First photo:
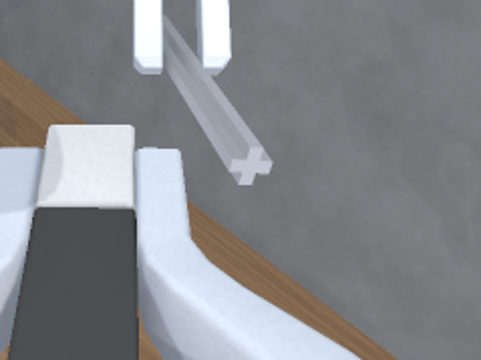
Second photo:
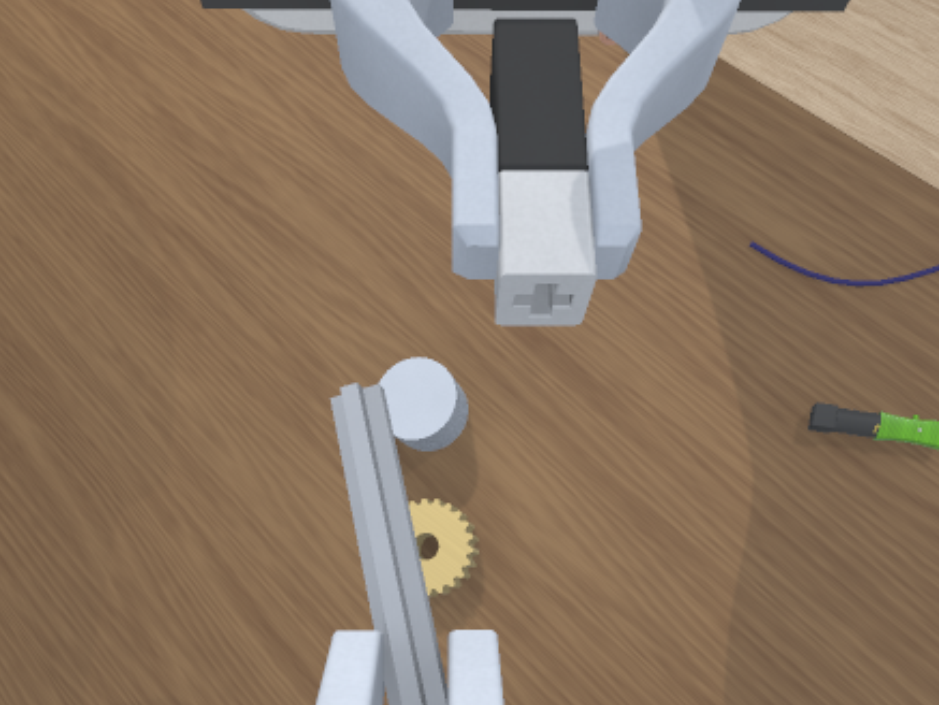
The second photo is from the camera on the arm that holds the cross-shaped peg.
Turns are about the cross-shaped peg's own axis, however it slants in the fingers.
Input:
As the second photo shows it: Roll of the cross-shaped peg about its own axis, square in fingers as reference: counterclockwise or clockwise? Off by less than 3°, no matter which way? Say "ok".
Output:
counterclockwise
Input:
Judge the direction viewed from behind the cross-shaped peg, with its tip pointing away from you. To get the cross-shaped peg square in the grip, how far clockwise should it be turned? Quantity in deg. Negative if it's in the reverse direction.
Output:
12
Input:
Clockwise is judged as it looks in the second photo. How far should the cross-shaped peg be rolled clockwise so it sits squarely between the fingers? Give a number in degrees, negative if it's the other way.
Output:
12
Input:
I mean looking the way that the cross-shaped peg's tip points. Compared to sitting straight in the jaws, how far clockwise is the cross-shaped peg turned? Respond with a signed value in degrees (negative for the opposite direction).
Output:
-12
